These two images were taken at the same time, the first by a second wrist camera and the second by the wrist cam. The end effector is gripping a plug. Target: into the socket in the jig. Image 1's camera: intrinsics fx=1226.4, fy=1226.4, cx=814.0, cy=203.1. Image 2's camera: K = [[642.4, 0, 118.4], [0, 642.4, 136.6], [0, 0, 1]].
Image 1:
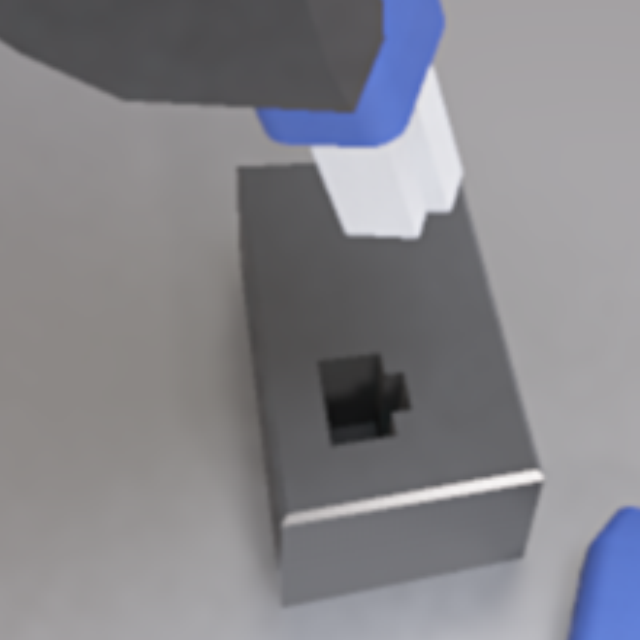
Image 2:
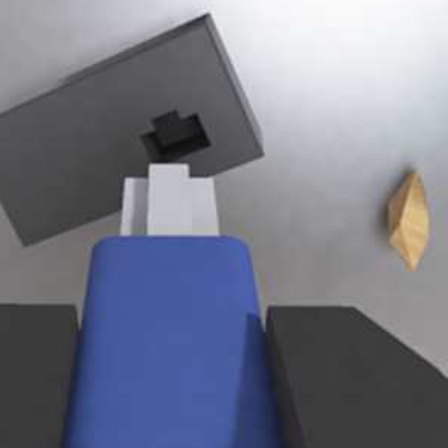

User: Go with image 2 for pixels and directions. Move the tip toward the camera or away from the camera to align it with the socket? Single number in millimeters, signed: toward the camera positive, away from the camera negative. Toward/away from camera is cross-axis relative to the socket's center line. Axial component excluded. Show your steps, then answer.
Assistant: Image 2: tip at [169, 197], socket at [175, 141]
Image 1: tip at [399, 190], socket at [356, 398]
Let g be the gap along the axis, d the offset away from image 2's camera, and s the offset to the right in image 2
s ≈ 1.6 mm
In image 2 it looks 7.6 mm out along the axis: 0.29 g + 0.96 d - 0.02 s = 7.6
In image 1 it looks 19.7 mm out along the axis: 0.58 g + 0.39 d - 0.71 s = 19.7
Solving: g = 38.4 mm, d = -3.6 mm
Final answer: -3.6

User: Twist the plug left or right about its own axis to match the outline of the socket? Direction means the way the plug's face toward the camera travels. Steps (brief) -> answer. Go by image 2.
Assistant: Across its tip, its midline runs from [126, 197] to [211, 196]
Matched to the socket, that would run from [131, 211] to [208, 182]
So it's rolled about 24° right
Final answer: Left

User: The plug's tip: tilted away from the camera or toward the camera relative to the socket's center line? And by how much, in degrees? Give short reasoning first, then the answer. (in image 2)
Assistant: Tip at [169, 197]
30 mm back along its center line: [171, 379]
If it were straight, that would be at [137, 313]
The difference has a component of 59.3 px away from the camera
At about 9.06 px/mm, that's 59.3 / 9.06 = 6.5 mm
Its back end leans asin(6.5 / 30) = 13° that way, so its tip points toward the camera
Final answer: Toward, 13°

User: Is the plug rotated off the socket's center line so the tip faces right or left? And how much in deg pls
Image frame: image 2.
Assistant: Left, 10°
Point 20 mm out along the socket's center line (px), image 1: [363, 288]
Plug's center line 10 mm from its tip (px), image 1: [373, 116]
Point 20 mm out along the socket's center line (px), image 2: [164, 174]
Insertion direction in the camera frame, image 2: [0.17, -0.27, 0.95]
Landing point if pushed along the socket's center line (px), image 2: [188, 125]
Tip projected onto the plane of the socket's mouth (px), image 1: [378, 421]

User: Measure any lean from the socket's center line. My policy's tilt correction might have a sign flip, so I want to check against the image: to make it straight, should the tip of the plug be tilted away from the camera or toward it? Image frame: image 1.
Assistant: The tip should be tilted toward the camera.

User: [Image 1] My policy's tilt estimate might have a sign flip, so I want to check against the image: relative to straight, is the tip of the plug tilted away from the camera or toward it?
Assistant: The tip is tilted away from the camera.
